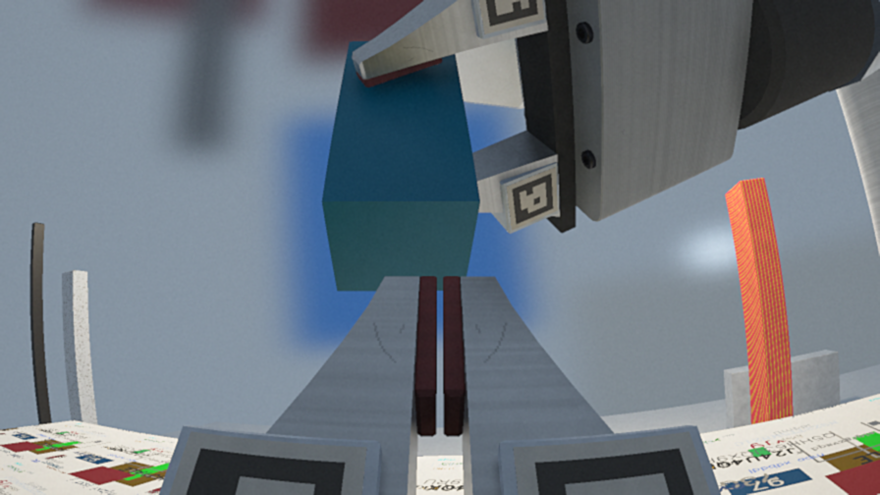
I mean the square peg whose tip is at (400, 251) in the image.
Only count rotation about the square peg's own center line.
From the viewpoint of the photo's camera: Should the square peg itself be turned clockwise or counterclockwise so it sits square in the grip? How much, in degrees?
14 degrees counterclockwise
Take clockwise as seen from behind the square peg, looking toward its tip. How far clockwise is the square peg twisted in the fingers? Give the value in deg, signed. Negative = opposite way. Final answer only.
-14
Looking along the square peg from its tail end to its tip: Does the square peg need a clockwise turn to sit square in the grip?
yes
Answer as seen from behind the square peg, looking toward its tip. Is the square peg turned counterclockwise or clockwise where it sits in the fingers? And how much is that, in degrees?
14 degrees counterclockwise
